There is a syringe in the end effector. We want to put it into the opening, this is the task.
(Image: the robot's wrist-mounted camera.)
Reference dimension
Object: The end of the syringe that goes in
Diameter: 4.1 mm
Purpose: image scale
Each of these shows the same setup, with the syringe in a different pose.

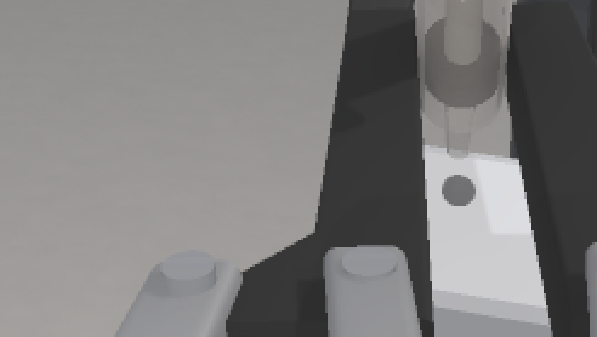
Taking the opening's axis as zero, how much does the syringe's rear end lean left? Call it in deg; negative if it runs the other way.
2
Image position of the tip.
(458, 148)
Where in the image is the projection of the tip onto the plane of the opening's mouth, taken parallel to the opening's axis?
(456, 163)

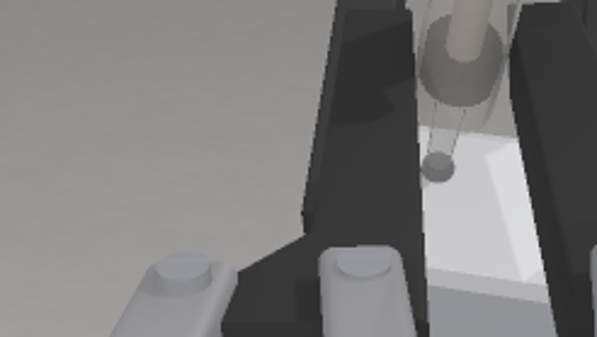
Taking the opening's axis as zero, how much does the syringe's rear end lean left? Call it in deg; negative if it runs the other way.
-7
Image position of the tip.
(438, 158)
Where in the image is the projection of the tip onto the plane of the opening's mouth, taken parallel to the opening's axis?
(438, 166)

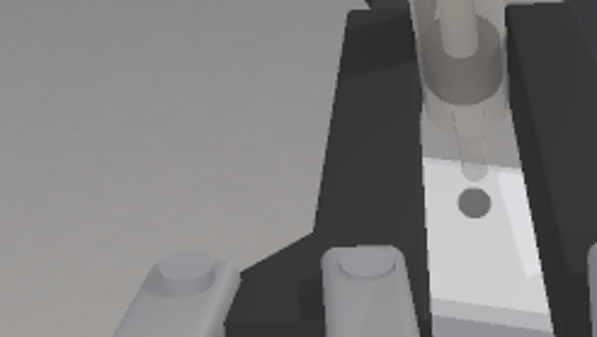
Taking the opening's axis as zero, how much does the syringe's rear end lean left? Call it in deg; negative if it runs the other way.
4
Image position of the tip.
(474, 170)
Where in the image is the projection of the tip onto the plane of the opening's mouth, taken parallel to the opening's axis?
(474, 201)

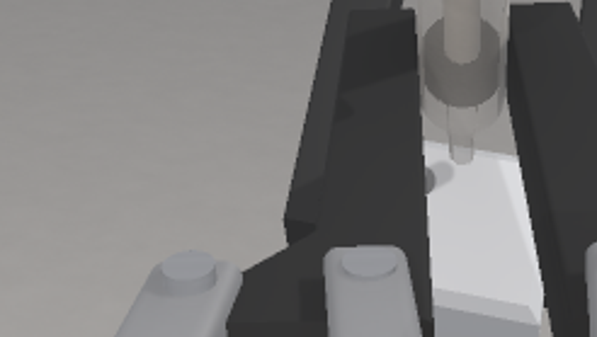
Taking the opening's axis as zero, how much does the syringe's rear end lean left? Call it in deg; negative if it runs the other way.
0
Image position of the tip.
(461, 154)
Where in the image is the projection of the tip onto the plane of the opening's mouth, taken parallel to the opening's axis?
(461, 161)

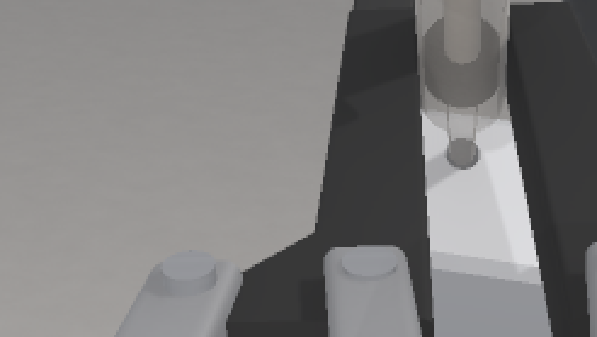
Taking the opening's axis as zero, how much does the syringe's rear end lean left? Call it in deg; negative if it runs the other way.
0
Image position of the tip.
(461, 154)
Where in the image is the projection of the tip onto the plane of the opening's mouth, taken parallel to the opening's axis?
(461, 154)

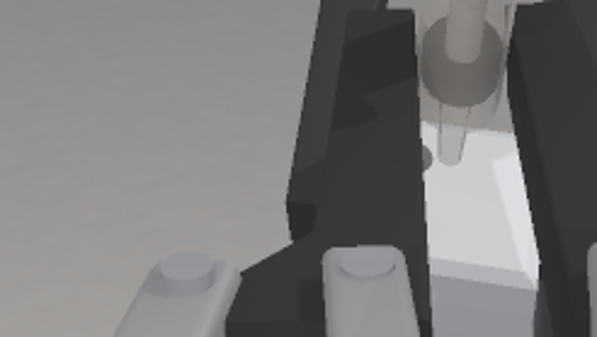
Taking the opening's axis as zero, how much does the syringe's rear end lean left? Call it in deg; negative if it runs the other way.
-3
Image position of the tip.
(449, 154)
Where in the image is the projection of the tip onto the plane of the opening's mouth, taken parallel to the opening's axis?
(449, 183)

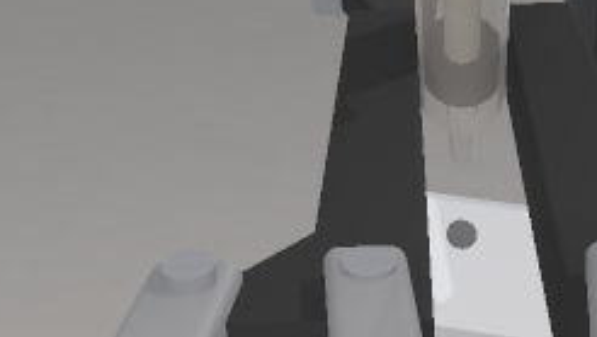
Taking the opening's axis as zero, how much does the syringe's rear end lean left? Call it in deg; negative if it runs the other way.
0
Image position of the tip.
(461, 154)
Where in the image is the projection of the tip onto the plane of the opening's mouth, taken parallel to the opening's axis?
(461, 234)

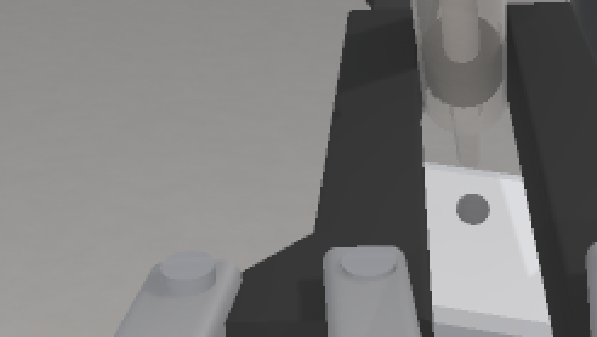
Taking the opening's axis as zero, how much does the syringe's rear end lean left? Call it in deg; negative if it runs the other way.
2
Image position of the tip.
(469, 157)
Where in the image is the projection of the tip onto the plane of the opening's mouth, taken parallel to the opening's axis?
(469, 183)
